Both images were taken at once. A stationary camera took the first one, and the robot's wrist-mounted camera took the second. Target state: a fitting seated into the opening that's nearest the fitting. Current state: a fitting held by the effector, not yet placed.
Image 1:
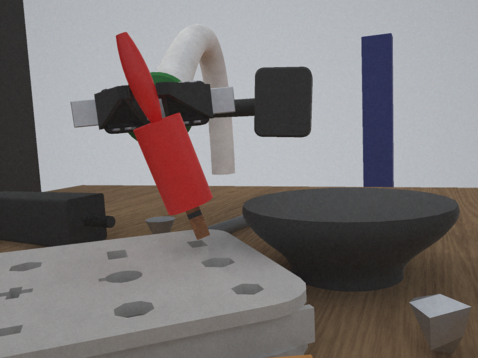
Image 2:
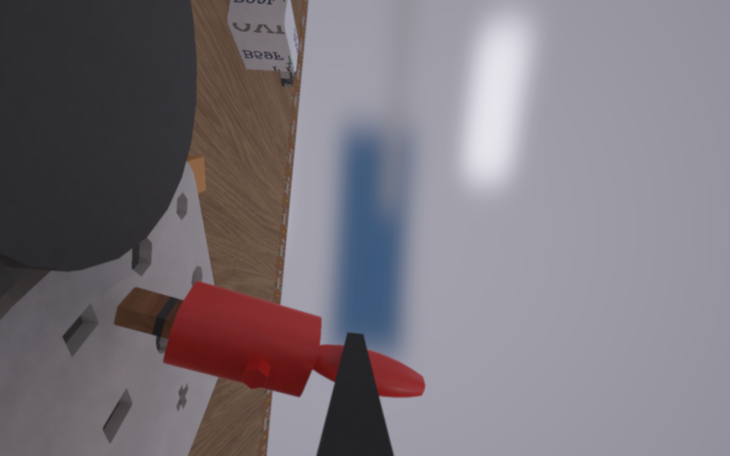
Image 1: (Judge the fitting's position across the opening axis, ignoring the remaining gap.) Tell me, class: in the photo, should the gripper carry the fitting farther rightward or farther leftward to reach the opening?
It should carry it farther leftward.

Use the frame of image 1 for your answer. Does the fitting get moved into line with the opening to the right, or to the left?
left

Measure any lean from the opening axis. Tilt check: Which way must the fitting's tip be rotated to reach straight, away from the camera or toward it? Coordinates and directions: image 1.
The tip must be rotated 6° toward the camera.

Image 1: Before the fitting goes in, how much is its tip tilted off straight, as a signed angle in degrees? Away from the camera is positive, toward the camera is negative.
+6°

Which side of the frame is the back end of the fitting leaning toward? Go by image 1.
Left

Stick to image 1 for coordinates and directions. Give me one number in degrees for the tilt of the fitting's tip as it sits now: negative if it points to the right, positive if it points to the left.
-18°

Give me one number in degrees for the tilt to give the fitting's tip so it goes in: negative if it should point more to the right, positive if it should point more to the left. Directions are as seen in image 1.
+18°

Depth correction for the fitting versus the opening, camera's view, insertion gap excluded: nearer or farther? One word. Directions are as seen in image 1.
farther

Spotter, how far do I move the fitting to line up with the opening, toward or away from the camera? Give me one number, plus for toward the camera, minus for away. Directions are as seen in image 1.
-8.7 mm

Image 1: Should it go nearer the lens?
No
